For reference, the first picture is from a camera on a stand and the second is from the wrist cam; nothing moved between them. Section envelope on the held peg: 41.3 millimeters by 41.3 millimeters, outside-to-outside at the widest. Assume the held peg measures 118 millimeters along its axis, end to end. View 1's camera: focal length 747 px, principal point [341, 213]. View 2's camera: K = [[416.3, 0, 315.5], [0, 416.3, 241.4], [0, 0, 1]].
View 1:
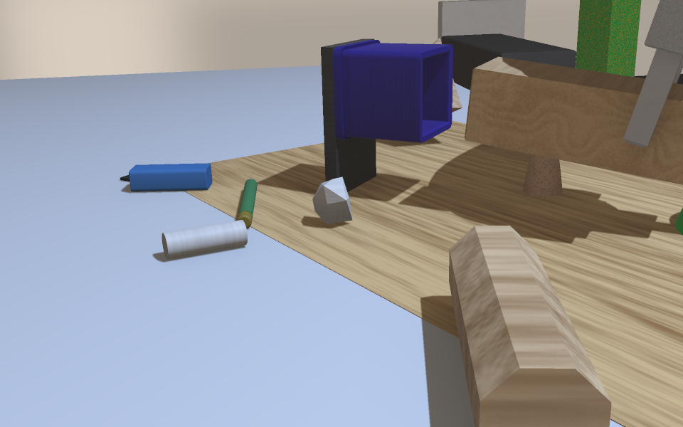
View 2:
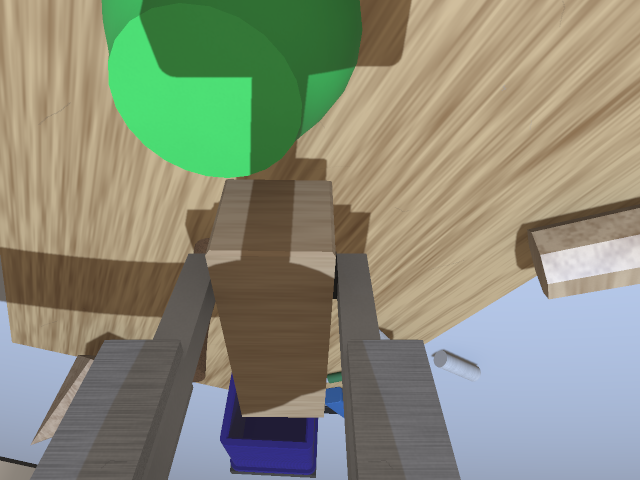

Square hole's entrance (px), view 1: [437, 92]
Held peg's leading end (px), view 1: [480, 97]
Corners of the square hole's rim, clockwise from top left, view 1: [423, 59], [450, 51], [449, 121], [423, 135]
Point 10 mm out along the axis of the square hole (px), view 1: [452, 93]
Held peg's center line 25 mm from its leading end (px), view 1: [522, 104]
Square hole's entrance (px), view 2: [270, 399]
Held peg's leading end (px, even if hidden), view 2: [285, 380]
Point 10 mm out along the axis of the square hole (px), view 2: [269, 393]
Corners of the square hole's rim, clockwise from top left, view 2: [240, 362], [309, 366], [305, 440], [227, 436]
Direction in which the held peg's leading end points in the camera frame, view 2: [-0.02, 0.73, 0.69]
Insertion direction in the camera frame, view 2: [0.00, 0.64, 0.76]
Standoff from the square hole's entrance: 3.1 cm
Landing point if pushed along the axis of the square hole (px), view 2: [287, 400]
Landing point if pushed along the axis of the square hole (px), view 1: [430, 94]
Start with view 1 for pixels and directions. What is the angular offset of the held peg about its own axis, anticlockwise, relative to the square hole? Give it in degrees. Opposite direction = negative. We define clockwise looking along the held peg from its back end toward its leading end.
2.6
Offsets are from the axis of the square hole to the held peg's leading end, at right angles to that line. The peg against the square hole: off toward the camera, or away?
toward the camera
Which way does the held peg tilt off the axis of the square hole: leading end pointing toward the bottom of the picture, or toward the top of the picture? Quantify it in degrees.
6.6° up
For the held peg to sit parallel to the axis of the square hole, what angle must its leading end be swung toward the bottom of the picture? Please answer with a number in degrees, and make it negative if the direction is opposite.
6.6
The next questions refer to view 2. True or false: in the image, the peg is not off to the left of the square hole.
True
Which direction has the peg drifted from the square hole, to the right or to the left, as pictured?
It has drifted to the right.
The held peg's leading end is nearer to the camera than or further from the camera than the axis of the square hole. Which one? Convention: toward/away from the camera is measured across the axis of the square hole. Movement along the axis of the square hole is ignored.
Nearer
